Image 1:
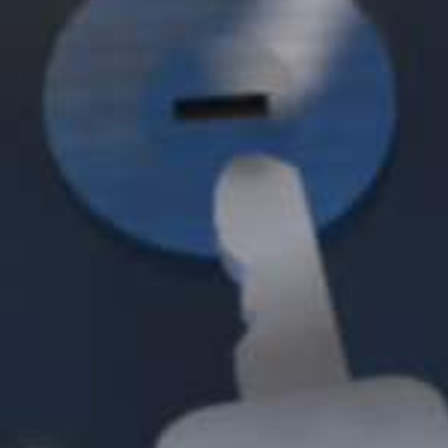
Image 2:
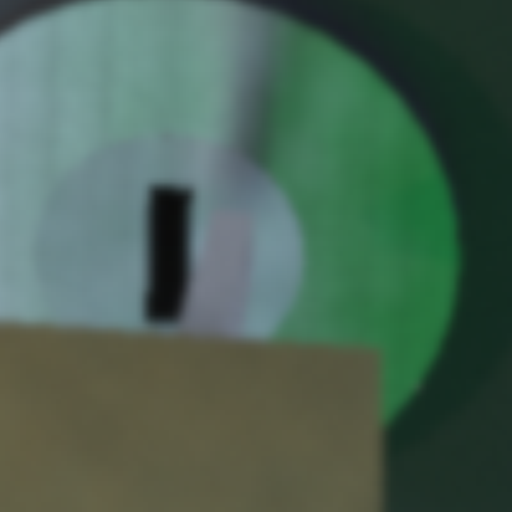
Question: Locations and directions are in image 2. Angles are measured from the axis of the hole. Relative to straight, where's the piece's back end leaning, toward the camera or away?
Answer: It's leaning toward the camera.
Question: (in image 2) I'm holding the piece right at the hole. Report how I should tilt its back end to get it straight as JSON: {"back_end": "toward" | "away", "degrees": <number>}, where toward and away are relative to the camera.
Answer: {"back_end": "away", "degrees": 11}
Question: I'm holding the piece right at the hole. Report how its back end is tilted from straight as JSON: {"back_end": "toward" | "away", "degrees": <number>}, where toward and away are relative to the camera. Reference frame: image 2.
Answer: {"back_end": "toward", "degrees": 11}
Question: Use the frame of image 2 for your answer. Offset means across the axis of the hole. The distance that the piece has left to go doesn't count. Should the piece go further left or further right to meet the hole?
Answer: left
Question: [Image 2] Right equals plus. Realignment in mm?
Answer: -3 mm
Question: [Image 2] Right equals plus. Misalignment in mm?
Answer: 3 mm
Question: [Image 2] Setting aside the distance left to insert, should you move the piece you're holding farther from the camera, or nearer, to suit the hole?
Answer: Farther
